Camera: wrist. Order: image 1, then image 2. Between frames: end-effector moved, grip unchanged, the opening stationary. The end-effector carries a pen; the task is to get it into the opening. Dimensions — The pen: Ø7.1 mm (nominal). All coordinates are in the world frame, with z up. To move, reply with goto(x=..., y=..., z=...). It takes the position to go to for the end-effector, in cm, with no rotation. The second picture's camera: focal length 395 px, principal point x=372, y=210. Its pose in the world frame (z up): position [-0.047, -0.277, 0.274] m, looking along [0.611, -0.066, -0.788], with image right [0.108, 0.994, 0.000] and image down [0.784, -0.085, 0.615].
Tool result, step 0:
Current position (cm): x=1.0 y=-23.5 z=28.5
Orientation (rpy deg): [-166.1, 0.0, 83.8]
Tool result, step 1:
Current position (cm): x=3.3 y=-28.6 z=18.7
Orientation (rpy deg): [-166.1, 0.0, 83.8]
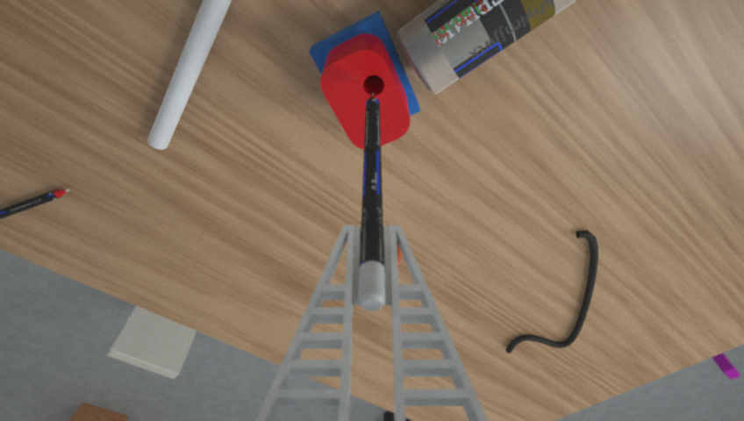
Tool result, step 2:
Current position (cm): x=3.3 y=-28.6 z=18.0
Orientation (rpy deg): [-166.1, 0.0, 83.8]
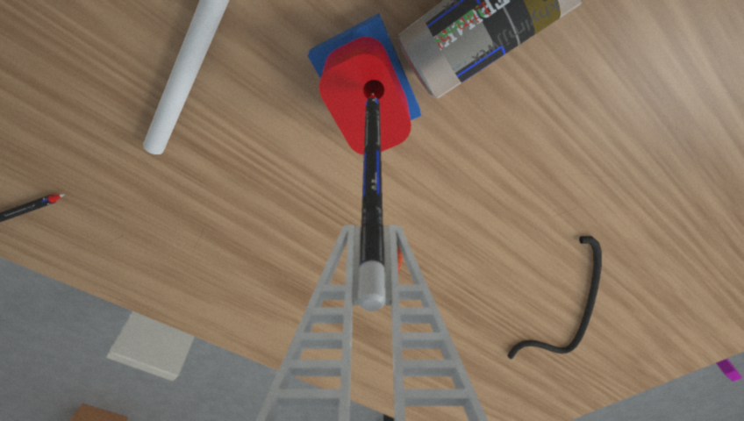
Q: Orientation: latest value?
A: [-166.1, 0.0, 83.8]
